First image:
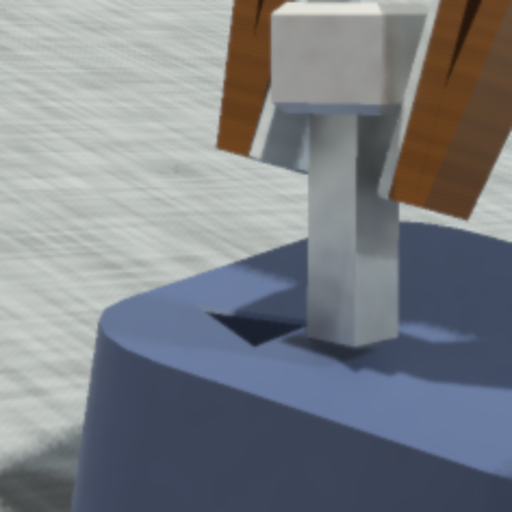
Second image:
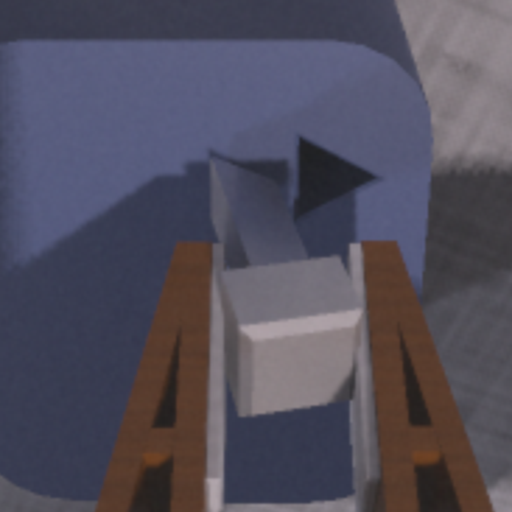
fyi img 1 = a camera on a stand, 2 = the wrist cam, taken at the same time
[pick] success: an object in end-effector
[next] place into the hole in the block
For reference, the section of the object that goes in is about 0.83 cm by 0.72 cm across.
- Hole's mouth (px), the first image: (256, 324)
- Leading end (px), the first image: (353, 343)
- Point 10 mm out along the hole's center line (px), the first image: (272, 220)
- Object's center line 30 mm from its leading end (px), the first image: (355, 12)
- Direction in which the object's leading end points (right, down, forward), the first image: [-0.01, 1.00, -0.04]
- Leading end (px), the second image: (232, 183)
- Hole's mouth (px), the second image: (324, 179)
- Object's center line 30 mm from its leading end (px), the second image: (300, 365)
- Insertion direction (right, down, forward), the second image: [0.00, -0.39, 0.92]
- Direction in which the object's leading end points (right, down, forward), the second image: [-0.22, -0.47, 0.86]
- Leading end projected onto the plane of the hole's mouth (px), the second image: (232, 179)
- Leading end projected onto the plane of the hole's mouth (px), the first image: (351, 355)
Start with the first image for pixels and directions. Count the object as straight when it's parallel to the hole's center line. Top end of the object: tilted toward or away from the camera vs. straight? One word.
away
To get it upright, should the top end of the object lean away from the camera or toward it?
toward
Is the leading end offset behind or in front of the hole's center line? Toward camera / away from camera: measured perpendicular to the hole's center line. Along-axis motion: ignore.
In front
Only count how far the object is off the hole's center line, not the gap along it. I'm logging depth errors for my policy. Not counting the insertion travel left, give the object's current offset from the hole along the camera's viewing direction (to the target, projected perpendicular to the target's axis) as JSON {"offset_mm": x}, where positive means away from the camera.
{"offset_mm": -4.8}
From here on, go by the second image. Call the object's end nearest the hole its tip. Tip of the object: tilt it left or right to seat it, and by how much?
Right by 12°
